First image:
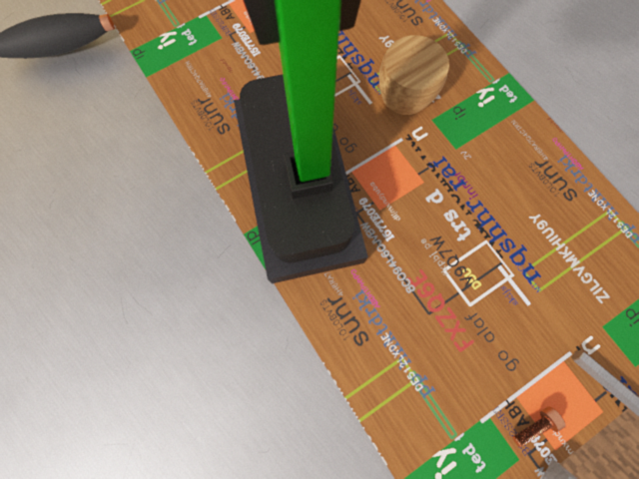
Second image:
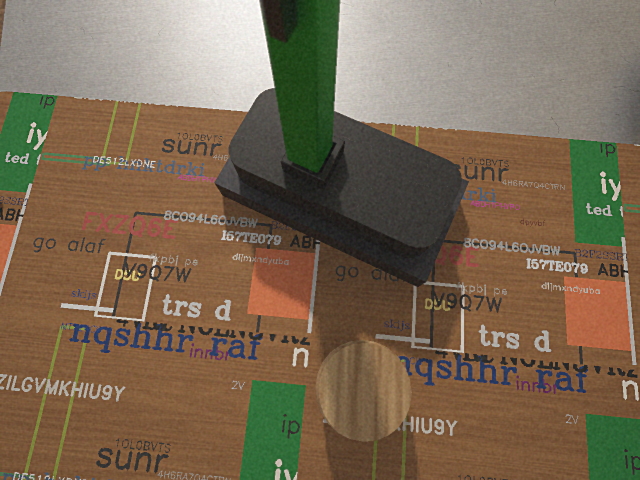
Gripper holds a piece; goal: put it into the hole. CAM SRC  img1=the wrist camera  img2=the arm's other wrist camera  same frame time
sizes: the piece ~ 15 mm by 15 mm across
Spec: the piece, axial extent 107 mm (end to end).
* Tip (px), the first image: (312, 164)
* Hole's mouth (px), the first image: (307, 167)
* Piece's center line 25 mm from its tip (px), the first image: (311, 138)
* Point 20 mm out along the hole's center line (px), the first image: (306, 148)
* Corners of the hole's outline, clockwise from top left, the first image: (289, 157), (319, 151), (326, 178), (295, 185)
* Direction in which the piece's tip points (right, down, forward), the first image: [0.00, 0.25, 0.97]
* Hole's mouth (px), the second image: (313, 150)
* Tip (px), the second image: (309, 151)
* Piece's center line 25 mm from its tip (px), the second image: (308, 120)
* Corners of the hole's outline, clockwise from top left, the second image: (304, 129), (336, 143), (321, 173), (288, 158)
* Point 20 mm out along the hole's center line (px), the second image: (312, 127)
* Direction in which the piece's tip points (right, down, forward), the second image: [0.00, 0.25, 0.97]
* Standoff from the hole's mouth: 0.0031 m
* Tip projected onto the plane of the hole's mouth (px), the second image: (309, 154)
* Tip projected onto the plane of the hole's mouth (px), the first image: (312, 167)
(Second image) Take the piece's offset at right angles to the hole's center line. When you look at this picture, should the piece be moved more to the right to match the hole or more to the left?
right
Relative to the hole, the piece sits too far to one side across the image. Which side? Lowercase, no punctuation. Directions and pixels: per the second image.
left
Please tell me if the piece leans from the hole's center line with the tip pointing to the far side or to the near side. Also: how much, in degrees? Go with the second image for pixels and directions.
0 deg
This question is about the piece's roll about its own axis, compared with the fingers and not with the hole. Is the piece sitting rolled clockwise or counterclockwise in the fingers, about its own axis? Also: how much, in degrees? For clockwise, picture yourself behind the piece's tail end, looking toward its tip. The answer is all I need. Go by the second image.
0 deg
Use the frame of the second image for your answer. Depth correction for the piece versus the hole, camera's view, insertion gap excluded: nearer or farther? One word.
farther
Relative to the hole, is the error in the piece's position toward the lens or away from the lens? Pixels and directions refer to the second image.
Toward the lens
